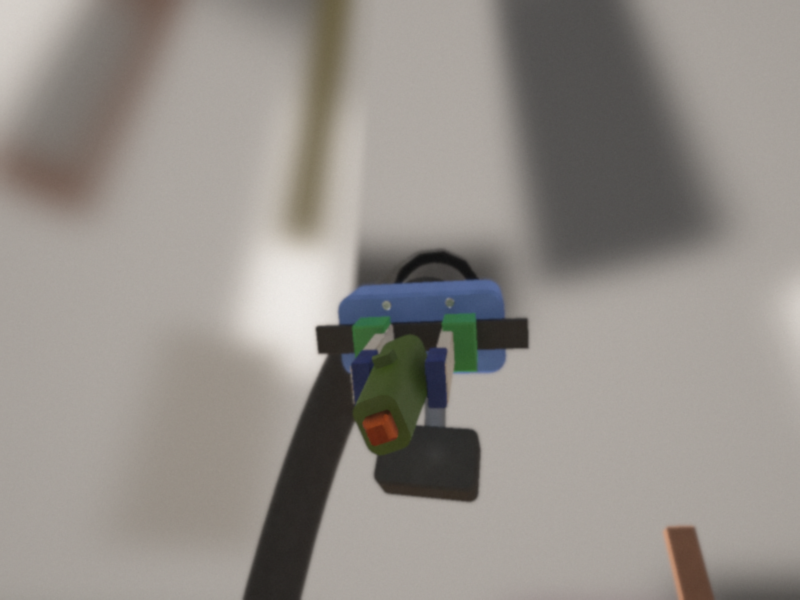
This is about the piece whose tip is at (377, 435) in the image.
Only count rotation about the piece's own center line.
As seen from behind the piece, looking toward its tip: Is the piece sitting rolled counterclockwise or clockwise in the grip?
clockwise
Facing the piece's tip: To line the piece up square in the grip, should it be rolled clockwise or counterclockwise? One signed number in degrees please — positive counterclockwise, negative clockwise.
-19
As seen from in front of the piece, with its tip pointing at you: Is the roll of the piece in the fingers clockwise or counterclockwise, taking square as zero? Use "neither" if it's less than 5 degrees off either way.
counterclockwise
